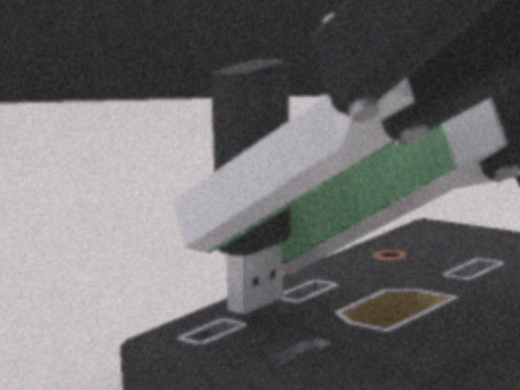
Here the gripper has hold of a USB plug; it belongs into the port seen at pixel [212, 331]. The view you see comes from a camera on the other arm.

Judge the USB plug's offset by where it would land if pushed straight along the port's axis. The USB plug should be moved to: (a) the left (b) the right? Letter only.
a
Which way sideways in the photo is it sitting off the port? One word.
right
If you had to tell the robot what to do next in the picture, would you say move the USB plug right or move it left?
I'd say move it left.
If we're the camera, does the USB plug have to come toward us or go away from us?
toward us
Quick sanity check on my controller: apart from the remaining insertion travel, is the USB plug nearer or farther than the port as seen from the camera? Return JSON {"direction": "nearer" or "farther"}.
{"direction": "farther"}
